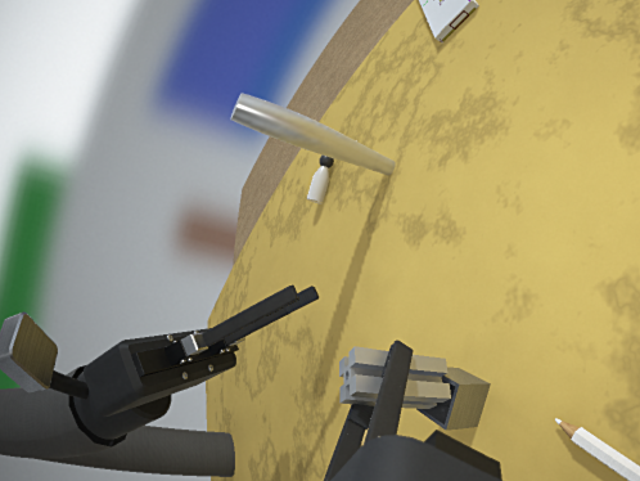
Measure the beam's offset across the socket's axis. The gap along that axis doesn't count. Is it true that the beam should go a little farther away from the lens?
Yes

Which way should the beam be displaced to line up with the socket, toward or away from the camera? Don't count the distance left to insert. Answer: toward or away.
away

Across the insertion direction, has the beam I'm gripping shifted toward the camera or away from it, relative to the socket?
It has shifted toward the camera.

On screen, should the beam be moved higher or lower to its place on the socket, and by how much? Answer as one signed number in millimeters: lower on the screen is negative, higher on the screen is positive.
-7 mm

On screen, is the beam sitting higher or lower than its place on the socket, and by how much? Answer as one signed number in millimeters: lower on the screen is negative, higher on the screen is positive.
+7 mm

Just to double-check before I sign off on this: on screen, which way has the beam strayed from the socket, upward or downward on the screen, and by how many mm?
Upward, 7 mm

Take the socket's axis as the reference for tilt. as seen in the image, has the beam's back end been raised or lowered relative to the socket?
it's been raised.

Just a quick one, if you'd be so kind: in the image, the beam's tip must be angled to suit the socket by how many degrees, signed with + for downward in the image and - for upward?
-4°

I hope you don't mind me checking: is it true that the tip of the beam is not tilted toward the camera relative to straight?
No

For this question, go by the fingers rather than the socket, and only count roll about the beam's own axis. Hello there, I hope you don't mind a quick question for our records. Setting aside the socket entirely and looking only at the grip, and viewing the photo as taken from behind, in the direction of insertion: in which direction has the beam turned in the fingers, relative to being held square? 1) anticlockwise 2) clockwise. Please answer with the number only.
2

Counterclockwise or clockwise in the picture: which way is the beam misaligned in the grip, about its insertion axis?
clockwise
